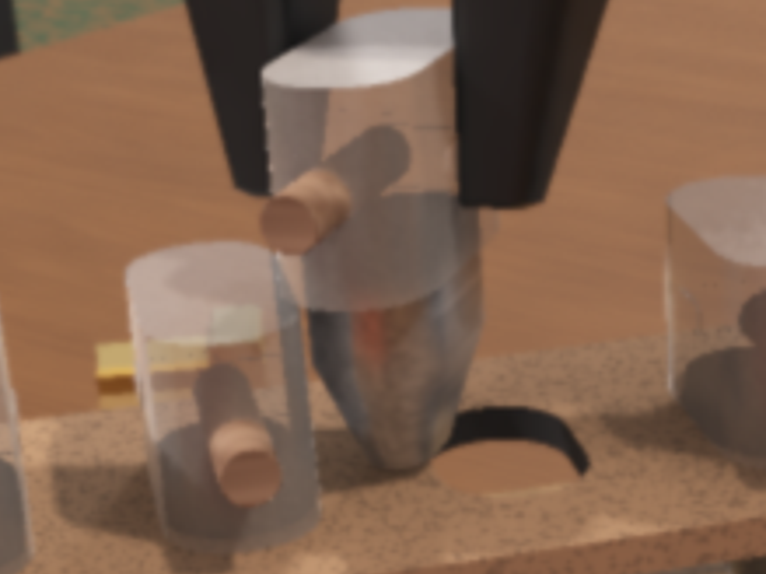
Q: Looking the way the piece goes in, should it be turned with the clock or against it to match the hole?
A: Against it
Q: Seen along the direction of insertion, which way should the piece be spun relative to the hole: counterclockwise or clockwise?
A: It should be spun counterclockwise.
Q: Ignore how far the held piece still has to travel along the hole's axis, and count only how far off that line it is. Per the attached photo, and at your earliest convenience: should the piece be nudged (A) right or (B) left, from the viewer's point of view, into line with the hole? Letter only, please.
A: A
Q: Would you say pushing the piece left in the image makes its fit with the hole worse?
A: Yes
